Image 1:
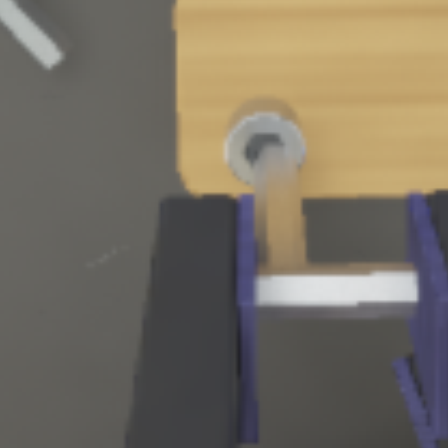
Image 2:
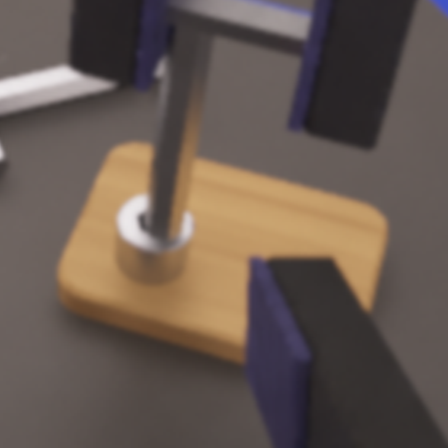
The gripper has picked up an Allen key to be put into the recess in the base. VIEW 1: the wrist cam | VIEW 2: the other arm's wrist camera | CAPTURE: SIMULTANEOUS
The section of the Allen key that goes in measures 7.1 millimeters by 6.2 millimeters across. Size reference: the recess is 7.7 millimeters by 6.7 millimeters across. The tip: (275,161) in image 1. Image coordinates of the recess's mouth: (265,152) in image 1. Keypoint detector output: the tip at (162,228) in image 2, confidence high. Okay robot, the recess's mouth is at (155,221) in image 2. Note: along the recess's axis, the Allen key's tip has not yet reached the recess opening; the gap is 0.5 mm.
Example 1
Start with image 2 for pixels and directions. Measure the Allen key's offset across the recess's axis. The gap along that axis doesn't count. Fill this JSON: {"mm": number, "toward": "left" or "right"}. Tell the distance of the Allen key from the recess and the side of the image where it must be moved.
{"mm": 1.4, "toward": "left"}
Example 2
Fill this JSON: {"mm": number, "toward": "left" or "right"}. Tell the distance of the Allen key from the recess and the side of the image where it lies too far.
{"mm": 1.4, "toward": "right"}
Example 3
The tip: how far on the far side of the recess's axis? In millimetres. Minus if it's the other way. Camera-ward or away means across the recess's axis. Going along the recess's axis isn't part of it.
-1.8
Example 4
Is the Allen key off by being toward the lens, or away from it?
Toward the lens, 1.8 mm.
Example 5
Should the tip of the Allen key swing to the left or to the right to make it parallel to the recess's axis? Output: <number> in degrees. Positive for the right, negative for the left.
0
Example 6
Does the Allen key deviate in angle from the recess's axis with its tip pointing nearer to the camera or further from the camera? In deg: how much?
0°
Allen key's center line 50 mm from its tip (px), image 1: (282,292)
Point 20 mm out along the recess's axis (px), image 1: (266,197)
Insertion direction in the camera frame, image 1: [-0.05, -0.25, 0.97]
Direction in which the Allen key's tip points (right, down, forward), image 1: [-0.05, -0.25, 0.97]
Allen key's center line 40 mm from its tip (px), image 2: (187,56)
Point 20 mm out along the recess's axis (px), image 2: (166,140)
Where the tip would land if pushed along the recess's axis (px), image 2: (162,230)
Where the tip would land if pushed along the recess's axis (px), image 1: (275,160)
